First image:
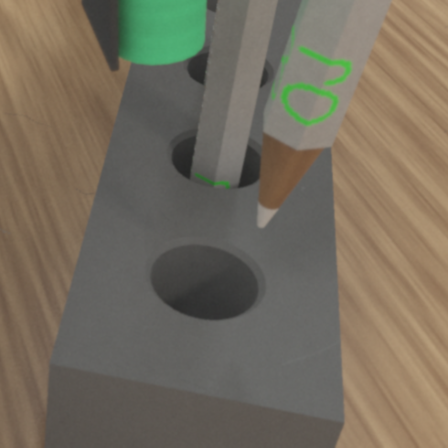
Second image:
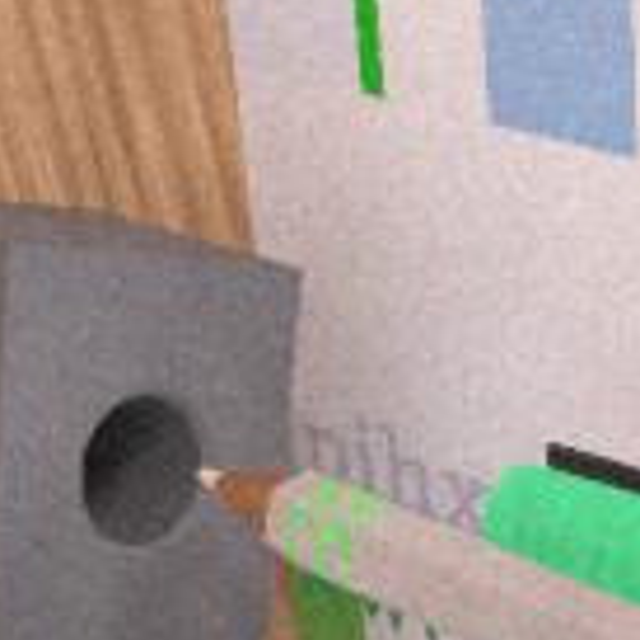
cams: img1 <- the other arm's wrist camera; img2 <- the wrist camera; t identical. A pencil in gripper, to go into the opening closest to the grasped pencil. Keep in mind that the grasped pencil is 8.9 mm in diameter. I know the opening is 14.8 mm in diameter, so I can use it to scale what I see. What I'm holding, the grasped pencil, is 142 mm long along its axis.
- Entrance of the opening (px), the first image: [204, 276]
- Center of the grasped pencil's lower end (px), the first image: [260, 225]
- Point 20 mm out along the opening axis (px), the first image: [227, 161]
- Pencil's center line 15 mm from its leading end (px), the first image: [297, 128]
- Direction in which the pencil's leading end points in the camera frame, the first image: [-0.09, 0.77, 0.63]
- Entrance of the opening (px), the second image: [147, 473]
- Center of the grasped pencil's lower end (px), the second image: [201, 473]
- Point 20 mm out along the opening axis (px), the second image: [289, 525]
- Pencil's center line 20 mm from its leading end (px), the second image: [336, 532]
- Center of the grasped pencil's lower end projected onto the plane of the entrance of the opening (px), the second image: [107, 439]
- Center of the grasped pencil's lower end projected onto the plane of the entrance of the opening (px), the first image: [242, 300]
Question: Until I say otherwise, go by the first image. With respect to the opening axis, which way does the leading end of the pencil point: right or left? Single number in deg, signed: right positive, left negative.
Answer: -5
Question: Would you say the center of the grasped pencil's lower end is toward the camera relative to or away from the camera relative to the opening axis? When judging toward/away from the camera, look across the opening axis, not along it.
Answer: Toward
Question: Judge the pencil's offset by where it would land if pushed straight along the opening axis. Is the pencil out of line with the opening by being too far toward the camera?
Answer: Yes
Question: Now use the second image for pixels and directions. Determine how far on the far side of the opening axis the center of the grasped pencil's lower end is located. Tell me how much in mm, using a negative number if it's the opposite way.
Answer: -6.0
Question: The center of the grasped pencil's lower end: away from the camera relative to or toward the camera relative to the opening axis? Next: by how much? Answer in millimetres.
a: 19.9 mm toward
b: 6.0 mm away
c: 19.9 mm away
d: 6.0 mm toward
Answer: d
